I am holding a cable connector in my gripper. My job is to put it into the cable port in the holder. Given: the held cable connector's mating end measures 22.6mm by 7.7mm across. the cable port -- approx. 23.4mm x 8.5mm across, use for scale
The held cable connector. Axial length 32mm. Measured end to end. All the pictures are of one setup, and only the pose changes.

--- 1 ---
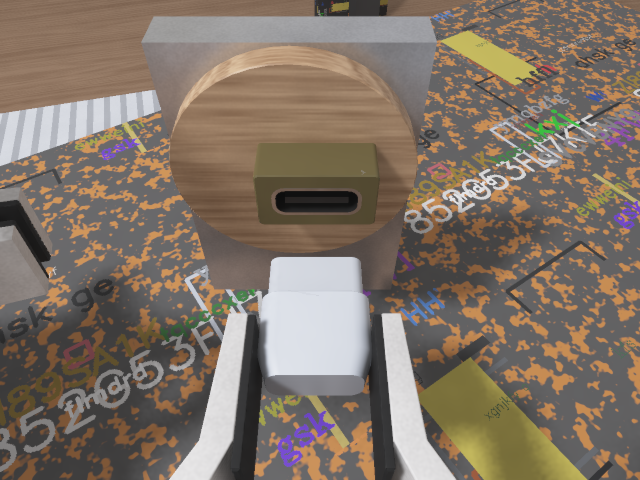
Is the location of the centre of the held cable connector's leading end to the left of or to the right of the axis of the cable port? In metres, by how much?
0.0000 m

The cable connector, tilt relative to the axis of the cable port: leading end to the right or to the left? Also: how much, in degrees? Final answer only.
0.0°

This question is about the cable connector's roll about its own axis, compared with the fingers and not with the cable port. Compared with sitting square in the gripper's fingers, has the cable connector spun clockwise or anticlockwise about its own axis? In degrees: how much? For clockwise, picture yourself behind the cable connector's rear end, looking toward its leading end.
0.0°

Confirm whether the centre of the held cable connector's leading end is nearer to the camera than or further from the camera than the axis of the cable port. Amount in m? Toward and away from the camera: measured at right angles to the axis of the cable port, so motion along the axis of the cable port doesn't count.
0.0000 m
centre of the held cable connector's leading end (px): [315, 265]

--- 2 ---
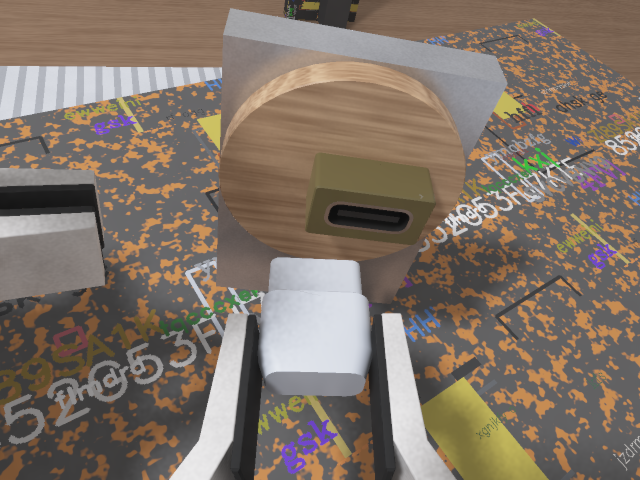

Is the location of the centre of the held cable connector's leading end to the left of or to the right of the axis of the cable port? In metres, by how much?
left, 0.0150 m

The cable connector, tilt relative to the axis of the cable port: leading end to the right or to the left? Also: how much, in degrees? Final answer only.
left, 0.8°

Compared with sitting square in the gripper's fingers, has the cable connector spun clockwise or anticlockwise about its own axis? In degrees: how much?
clockwise, 4.5°

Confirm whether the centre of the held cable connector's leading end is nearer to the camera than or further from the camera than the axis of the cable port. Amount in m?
nearer, 0.0045 m
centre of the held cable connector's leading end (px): [315, 268]

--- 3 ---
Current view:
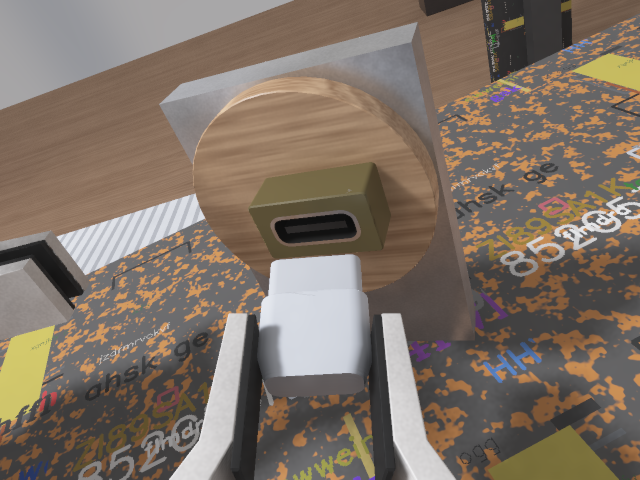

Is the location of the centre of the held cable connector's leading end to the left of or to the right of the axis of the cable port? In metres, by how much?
right, 0.0038 m

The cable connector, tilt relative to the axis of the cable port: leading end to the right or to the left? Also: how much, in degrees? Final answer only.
left, 15.7°

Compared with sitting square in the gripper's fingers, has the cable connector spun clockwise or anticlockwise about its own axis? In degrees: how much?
anticlockwise, 7.0°
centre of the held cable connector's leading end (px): [315, 265]

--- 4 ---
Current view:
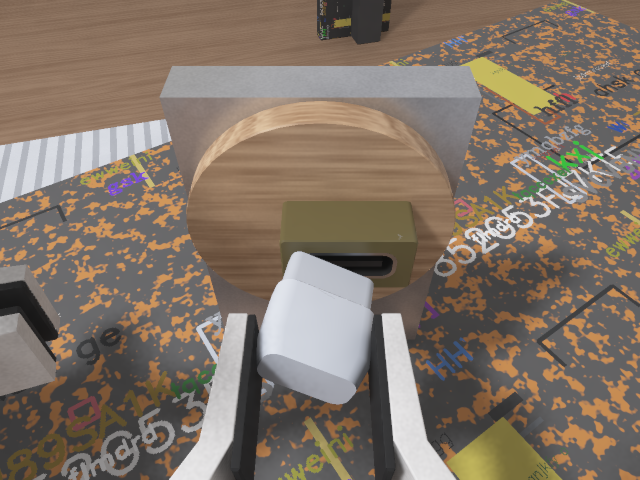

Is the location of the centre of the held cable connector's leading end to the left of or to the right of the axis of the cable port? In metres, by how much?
left, 0.0044 m

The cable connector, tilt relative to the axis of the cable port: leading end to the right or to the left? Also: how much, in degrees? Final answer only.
right, 9.8°

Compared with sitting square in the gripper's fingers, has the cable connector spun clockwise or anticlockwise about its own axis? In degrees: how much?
clockwise, 20.9°
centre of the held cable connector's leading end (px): [330, 274]

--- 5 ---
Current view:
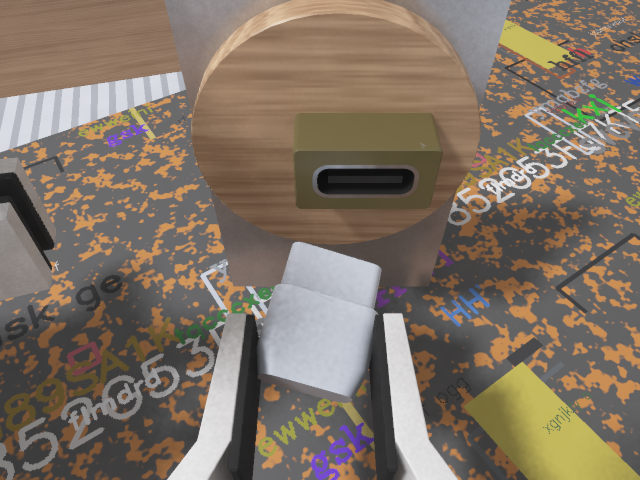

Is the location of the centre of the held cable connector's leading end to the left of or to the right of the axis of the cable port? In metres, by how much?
left, 0.0081 m

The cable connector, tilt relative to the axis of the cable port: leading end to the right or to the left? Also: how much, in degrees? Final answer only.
right, 14.2°

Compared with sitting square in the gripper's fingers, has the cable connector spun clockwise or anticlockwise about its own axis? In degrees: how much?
clockwise, 11.5°

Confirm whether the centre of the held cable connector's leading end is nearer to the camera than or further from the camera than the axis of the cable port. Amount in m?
further, 0.0126 m
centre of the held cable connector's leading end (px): [336, 258]

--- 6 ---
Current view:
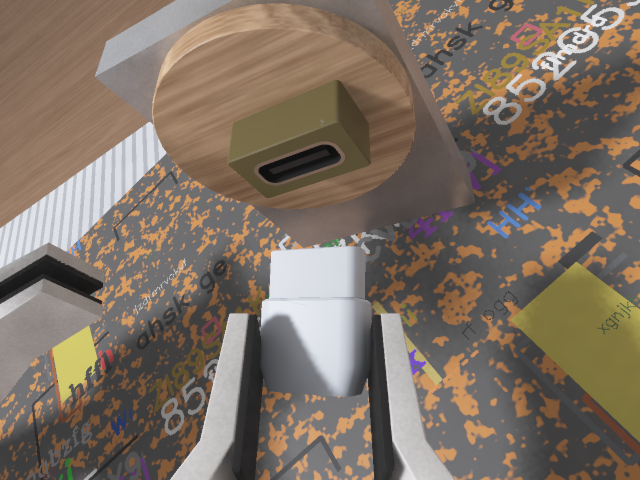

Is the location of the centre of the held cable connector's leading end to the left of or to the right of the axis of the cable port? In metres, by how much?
right, 0.0052 m

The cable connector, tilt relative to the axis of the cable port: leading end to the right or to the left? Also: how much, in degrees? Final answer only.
right, 0.1°

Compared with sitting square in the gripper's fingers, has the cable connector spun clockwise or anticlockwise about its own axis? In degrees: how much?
anticlockwise, 24.2°

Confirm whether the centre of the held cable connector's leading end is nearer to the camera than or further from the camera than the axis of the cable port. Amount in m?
nearer, 0.0032 m
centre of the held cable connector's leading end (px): [317, 250]

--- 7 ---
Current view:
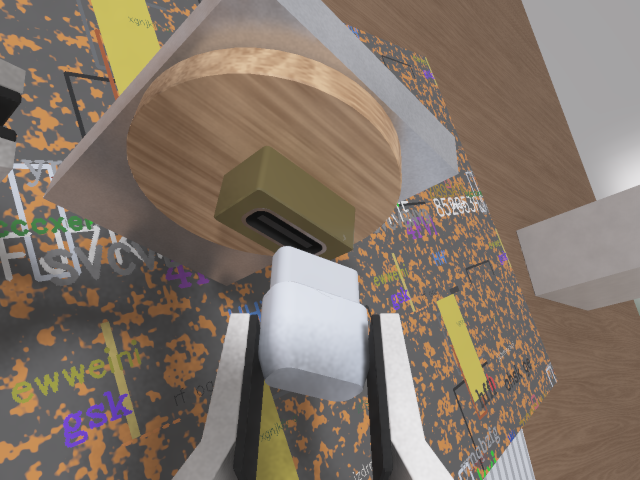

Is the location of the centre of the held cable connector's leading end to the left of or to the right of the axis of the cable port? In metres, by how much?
right, 0.0089 m

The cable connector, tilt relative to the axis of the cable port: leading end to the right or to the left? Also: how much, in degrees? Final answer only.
left, 3.6°

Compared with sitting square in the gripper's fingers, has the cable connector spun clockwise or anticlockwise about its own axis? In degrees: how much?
clockwise, 30.4°

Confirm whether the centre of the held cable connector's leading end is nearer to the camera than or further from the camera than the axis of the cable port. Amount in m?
nearer, 0.0022 m
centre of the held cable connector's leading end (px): [315, 265]

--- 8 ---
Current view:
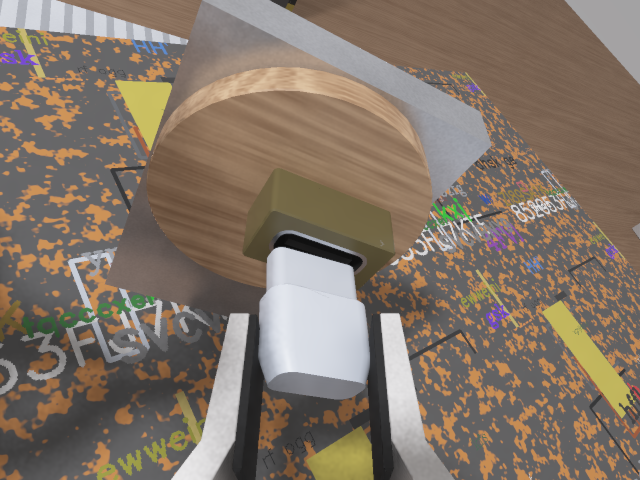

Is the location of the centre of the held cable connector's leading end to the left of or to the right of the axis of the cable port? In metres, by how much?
left, 0.0019 m

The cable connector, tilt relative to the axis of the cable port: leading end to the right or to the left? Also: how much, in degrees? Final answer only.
left, 3.4°

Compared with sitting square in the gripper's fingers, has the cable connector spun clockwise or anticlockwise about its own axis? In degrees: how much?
clockwise, 28.6°

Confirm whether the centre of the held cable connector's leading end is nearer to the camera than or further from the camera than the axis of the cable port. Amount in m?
further, 0.0017 m
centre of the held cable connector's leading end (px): [311, 264]
